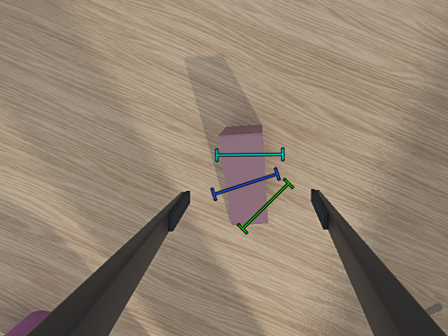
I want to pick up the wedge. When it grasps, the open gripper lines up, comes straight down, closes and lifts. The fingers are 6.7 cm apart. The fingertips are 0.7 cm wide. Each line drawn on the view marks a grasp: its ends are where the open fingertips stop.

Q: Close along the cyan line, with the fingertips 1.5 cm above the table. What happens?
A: It's held firmly, and lifts cleanly.
